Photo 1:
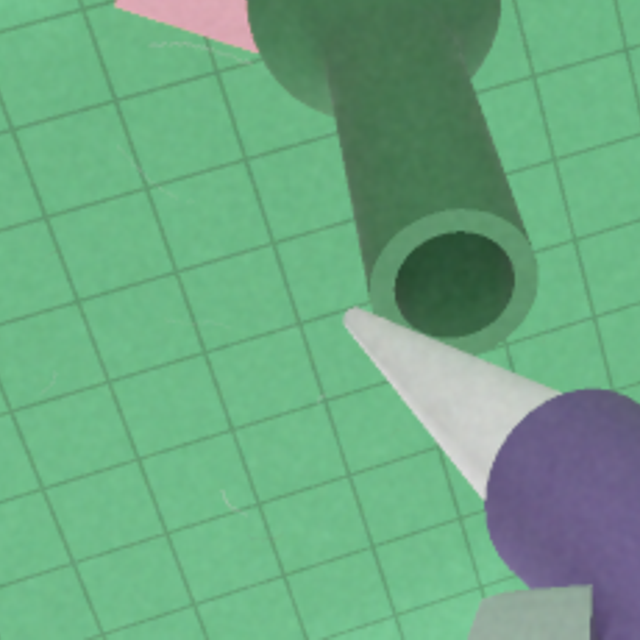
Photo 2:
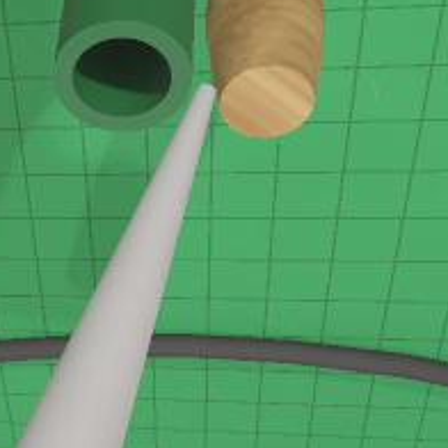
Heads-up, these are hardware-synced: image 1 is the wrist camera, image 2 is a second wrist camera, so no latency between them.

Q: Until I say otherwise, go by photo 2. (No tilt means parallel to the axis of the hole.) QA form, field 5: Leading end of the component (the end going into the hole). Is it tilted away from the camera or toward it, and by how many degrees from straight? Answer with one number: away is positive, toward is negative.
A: -14°
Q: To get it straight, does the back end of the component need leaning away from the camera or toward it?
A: Toward the camera
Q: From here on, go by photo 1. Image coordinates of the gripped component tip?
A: x=354, y=319
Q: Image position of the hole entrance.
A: x=455, y=285
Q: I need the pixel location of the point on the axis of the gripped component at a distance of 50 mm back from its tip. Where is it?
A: x=568, y=480
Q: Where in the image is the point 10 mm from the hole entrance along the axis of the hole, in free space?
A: x=470, y=341
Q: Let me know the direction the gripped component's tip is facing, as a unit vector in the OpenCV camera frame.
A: [-0.44, -0.05, 0.89]
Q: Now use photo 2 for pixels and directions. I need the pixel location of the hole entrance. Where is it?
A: x=121, y=78
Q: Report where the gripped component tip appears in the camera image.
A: x=206, y=90
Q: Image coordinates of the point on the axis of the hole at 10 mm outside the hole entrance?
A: x=115, y=135
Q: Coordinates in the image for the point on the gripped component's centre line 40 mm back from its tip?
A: x=89, y=398
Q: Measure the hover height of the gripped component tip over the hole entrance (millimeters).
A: 1.7 mm
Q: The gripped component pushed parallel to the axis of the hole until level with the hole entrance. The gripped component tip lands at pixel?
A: x=207, y=80
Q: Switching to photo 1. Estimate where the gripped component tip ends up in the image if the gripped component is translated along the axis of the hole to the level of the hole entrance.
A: x=353, y=309
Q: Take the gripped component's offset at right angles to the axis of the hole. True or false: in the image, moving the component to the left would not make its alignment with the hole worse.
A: False
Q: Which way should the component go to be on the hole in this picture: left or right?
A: right
